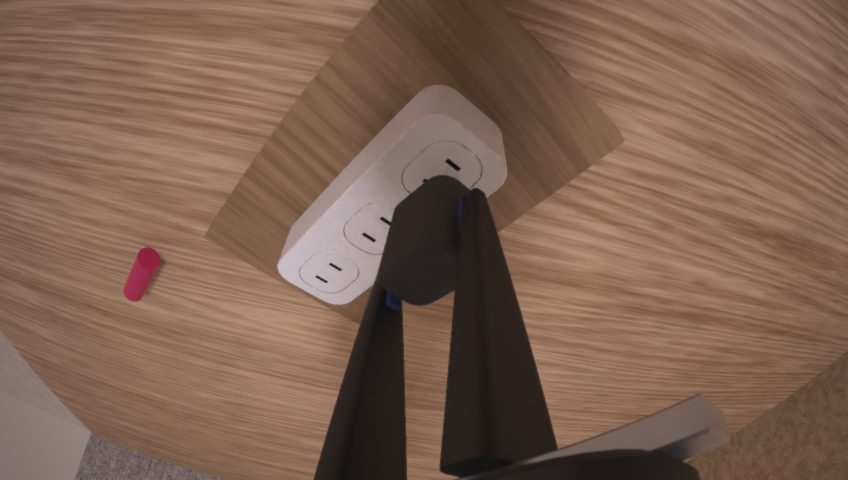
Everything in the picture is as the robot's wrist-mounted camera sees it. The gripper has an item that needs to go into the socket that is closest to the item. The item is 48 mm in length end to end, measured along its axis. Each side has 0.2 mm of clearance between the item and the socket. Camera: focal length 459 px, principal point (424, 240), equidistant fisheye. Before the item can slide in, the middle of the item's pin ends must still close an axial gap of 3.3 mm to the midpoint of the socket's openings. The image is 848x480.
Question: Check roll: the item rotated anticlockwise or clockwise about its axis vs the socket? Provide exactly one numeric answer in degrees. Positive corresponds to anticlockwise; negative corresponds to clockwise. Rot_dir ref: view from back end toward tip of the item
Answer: 0
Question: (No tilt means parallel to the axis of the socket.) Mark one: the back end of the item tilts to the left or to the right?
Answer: left
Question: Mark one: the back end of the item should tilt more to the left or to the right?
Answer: right
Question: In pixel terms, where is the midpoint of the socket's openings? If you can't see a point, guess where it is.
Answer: (441, 174)
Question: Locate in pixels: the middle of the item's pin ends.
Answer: (440, 180)
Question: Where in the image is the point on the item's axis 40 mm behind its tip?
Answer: (427, 259)
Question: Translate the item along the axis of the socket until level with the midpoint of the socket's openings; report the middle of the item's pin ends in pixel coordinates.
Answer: (441, 174)
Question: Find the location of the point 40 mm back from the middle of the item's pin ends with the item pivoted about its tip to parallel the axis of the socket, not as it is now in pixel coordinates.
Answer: (437, 258)
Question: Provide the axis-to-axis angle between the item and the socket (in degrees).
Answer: 4°
